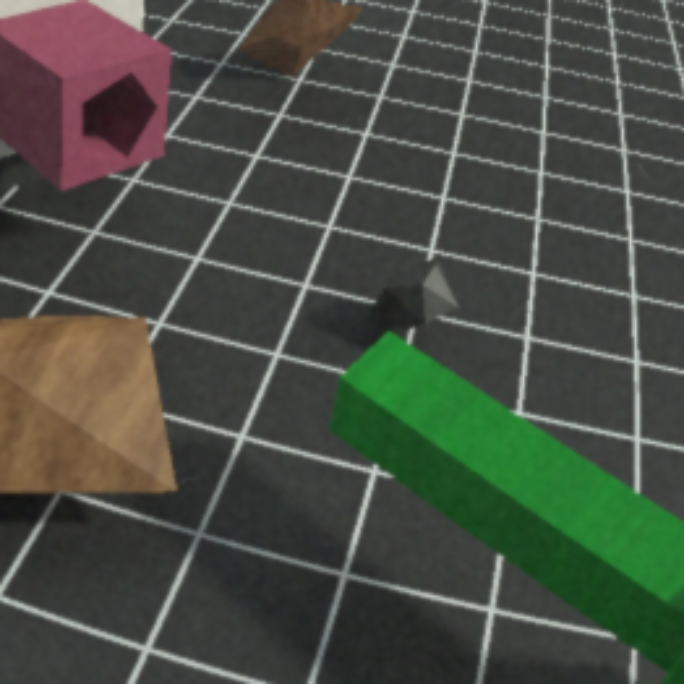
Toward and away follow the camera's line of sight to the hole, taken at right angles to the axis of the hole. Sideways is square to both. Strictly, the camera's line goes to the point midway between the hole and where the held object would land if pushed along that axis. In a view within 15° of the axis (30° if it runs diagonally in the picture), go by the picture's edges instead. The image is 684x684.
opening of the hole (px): (116, 119)
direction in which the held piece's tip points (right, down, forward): [-0.64, -0.39, 0.66]
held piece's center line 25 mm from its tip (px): (480, 461)
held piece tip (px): (367, 382)
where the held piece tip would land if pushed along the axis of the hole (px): (98, 176)
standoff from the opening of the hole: 80.2 mm
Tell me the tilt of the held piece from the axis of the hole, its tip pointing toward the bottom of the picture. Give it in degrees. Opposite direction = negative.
+2
